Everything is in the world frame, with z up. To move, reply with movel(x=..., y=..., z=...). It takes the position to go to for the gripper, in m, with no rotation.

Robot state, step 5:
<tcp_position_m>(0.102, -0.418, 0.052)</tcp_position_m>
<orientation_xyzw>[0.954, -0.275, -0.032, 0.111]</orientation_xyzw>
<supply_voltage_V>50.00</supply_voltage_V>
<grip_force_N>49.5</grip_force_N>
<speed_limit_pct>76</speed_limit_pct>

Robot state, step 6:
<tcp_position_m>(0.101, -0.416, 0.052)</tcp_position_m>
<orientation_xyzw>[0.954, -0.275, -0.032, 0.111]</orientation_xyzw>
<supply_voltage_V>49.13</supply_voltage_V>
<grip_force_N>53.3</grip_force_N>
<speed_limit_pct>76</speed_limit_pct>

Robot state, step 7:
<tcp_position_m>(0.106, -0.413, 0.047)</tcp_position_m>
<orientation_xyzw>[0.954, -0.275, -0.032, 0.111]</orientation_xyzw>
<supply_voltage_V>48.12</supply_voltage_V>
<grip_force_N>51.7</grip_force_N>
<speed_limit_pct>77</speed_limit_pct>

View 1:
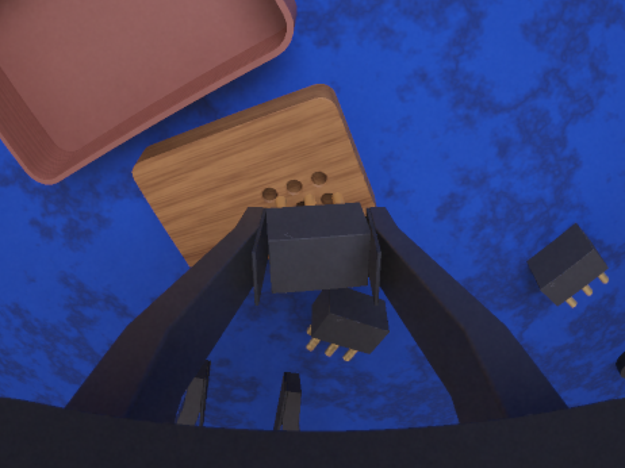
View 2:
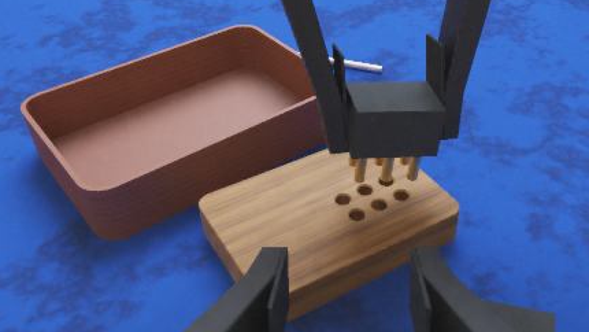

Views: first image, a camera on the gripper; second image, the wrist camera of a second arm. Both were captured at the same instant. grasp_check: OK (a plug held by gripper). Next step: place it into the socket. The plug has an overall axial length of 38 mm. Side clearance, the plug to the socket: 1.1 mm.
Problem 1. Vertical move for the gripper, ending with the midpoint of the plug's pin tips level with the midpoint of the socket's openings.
movel(x=0.106, y=-0.413, z=0.034)
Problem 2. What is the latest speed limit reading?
77%
